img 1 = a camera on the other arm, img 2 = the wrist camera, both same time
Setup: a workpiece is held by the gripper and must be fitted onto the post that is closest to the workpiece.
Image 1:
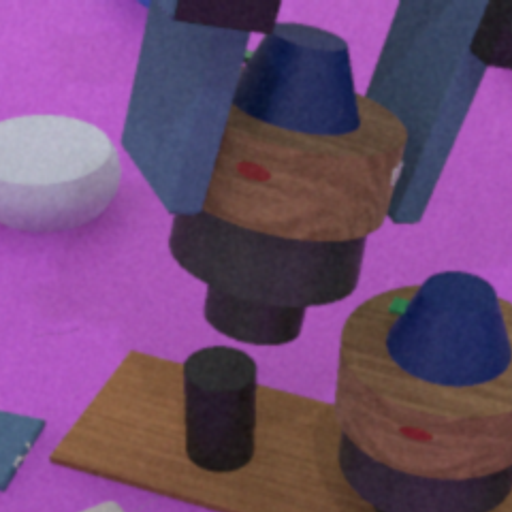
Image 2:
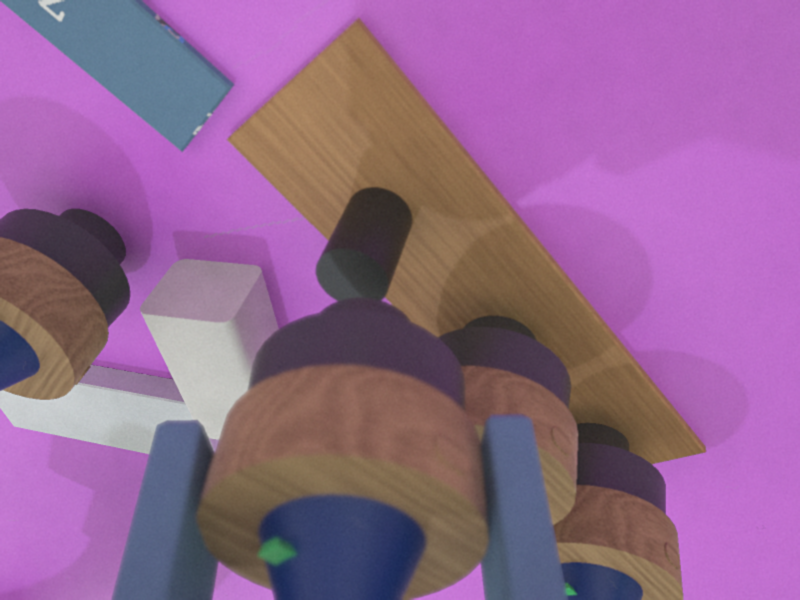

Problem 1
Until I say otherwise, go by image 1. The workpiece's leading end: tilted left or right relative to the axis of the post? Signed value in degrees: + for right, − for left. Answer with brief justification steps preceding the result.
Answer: Leading end at (252, 320)
50 mm back along its center line: (300, 77)
If it were straight, that would be at (258, 85)
The difference has a component of 43.8 px right
At about 5.49 px/mm, that's 43.8 / 5.49 = 8.0 mm
Its tail end leans asin(8.0 / 50) = 9° that way, so its leading end points left
Answer: -9

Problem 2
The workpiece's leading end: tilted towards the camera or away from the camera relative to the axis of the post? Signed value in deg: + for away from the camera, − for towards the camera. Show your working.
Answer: If it were straight, the workpiece would be seen about 55° from end-on
It's seen about 63° from end-on
Its tail end leans 63 - 55 = 8° away from the camera, so its leading end points towards the camera
Answer: -8

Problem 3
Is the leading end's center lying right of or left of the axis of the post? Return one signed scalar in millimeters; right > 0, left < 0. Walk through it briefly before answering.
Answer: Leading end at (252, 320), post at (220, 368)
Gap along the axis ≈ 12.9 mm
Pushed straight on, it lands at (251, 369)
Its miss has a component of 31.3 px right
Scale that way ≈ 4.48 px/mm
Offset = 31.3 / 4.48 = 7.0 mm
Answer: 7.0

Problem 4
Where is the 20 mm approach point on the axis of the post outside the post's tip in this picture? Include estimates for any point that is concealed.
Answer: (219, 290)

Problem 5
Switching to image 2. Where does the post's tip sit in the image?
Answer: (351, 279)

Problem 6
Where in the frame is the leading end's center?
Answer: (363, 336)

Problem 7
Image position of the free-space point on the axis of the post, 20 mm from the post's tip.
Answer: (322, 344)

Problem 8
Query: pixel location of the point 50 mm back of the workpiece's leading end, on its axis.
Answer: (338, 576)

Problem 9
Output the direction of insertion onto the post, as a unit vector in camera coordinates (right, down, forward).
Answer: [0.24, -0.67, 0.70]

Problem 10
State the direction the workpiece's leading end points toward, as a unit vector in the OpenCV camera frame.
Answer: [0.04, -0.66, 0.75]

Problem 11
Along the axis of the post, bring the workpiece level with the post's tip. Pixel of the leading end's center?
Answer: (379, 294)
